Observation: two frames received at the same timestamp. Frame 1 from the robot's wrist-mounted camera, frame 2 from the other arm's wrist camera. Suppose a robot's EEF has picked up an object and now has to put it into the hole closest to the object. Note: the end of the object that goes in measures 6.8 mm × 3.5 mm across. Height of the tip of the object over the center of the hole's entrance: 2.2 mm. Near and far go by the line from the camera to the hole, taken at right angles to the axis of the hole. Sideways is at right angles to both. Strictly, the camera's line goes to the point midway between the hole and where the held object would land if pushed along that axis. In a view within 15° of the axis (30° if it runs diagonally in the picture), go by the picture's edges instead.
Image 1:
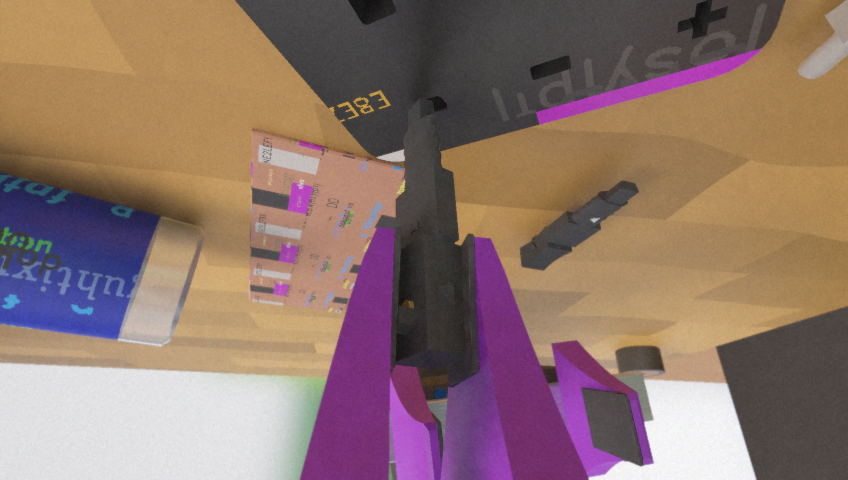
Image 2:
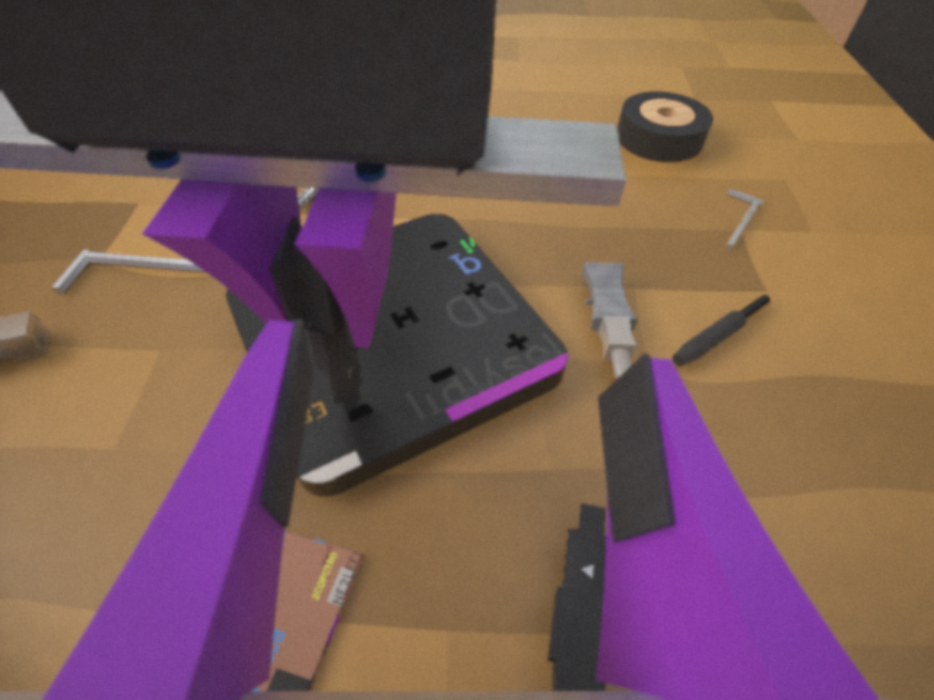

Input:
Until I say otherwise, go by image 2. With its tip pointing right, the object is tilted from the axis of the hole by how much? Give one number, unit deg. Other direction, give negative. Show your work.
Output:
Tip at (349, 404)
30 mm back along its center line: (338, 336)
If it were straight, that would be at (330, 339)
The difference has a component of 7.9 px right
At about 4.02 px/mm, that's 7.9 / 4.02 = 2.0 mm
Its rear end leans asin(2.0 / 30) = 4° that way, so its tip points left
Answer: -4

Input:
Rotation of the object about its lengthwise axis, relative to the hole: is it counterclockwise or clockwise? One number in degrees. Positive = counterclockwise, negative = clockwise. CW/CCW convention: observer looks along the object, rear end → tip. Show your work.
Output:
Across its tip, its midline runs from (342, 411) to (356, 396)
Matched to the hole, that would run from (339, 408) to (360, 400)
So it's rolled about 31° counterclockwise
Answer: 31

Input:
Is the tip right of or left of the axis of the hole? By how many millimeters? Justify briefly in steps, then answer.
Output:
Tip at (349, 404), hole at (359, 411)
Gap along the axis ≈ 2.2 mm
Pushed straight in, it lands at (351, 408)
Its miss has a component of 7.2 px left
Scale that way ≈ 3.4 px/mm
Offset = 7.2 / 3.4 = 2.1 mm
Answer: 2.1 mm left

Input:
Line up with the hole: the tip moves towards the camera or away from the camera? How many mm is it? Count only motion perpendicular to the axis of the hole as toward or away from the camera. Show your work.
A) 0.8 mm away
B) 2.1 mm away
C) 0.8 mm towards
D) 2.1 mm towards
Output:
Image 2: tip at (349, 404), hole at (359, 411)
Image 1: tip at (419, 107), hole at (430, 106)
Let g be the gap along the axis, d the offset away from image 2's camera, and s the offset to the right in image 2
s ≈ -2.1 mm
In image 2 it looks 3.0 mm out along the axis: 0.56 g + 0.83 d + 0.01 s = 3.0
In image 1 it looks 0.5 mm out along the axis: 0.7 g - 0.69 d - 0.19 s = 0.5
Solving: g = 2.2 mm, d = 2.1 mm
Answer: D
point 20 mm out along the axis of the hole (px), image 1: (429, 173)
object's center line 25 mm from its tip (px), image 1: (423, 194)
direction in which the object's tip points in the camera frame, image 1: [-0.04, -0.87, 0.49]
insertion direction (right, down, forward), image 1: [0.02, -0.89, 0.46]
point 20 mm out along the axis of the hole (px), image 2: (348, 372)
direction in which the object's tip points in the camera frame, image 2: [-0.07, 0.65, 0.76]
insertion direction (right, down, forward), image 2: [-0.01, 0.63, 0.78]
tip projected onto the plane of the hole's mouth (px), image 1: (419, 101)

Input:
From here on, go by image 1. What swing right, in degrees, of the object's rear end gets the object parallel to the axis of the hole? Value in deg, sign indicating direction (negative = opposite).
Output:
-3

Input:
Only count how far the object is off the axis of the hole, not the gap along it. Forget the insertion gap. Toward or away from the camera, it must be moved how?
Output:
Away from the camera

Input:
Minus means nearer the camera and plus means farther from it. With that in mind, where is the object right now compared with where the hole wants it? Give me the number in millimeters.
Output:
-1.4 mm
